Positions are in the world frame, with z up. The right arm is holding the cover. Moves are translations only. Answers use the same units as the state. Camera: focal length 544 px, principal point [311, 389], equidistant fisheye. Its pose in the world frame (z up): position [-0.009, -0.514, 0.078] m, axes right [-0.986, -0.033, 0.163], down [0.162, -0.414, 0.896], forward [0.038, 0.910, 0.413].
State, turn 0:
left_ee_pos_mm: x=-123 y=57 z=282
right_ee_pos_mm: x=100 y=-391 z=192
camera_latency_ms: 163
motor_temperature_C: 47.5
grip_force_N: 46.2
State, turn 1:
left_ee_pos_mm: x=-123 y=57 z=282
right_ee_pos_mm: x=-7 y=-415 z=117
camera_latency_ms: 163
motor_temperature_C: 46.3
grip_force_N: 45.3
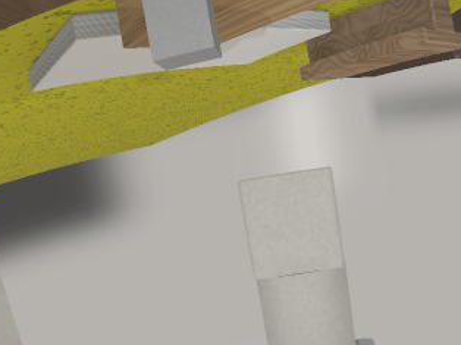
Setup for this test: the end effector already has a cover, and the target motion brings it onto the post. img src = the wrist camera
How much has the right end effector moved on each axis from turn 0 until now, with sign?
x=-107 y=-24 z=-75
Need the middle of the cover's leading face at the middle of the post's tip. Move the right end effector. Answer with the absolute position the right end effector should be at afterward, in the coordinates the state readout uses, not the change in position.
x=6 y=-415 z=94
